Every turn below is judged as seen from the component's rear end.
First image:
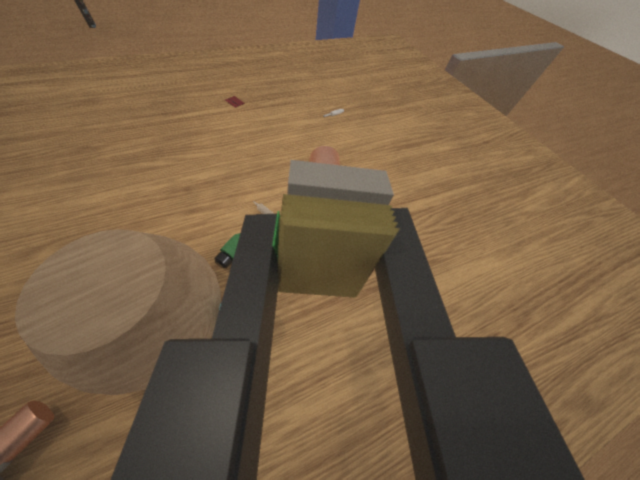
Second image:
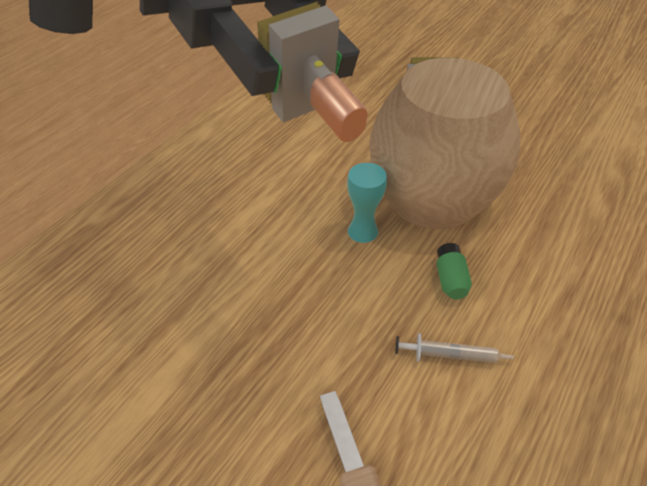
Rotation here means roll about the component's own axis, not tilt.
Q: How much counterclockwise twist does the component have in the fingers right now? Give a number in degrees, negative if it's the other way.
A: -11
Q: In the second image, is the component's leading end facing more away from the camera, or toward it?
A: toward
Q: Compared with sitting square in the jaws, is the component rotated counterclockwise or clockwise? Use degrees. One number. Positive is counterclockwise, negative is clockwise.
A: -11
